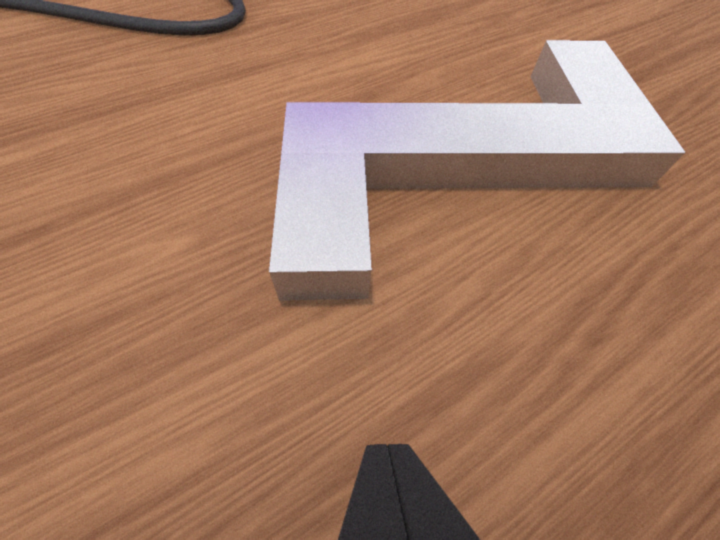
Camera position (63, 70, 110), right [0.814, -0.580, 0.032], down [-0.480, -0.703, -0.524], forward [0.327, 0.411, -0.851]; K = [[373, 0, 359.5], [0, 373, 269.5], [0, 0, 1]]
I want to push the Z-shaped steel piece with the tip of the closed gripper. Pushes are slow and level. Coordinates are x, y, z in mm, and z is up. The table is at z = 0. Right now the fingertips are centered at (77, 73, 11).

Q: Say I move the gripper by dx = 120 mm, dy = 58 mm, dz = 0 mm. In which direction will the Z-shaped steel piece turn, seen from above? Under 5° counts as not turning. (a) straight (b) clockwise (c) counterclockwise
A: c
